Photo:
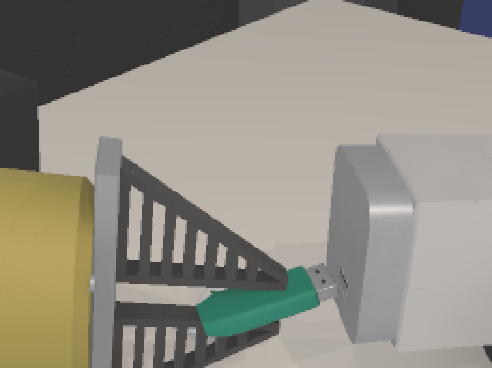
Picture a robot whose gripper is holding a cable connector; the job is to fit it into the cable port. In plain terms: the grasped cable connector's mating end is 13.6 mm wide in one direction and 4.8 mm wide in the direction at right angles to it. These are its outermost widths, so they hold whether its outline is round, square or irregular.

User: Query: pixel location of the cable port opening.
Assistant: (342, 280)

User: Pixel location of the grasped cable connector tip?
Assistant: (330, 279)

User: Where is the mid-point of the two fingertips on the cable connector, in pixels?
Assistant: (281, 301)

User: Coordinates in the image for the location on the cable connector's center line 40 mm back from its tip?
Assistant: (210, 318)

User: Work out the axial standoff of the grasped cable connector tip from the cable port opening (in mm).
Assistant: 3.3 mm

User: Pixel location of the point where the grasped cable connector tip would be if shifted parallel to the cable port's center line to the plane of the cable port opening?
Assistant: (340, 278)

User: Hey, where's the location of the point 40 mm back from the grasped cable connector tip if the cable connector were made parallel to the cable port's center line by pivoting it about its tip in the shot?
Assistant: (204, 286)

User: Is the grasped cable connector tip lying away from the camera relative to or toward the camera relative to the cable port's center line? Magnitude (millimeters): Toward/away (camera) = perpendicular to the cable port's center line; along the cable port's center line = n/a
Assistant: Hard to tell from this view: probably between 5.0 mm toward and 6.0 mm away. I'd look again from closer, or from another side.

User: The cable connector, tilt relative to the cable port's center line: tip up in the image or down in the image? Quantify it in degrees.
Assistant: Up, 15°

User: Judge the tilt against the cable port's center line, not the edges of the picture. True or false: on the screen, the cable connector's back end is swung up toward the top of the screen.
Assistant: False
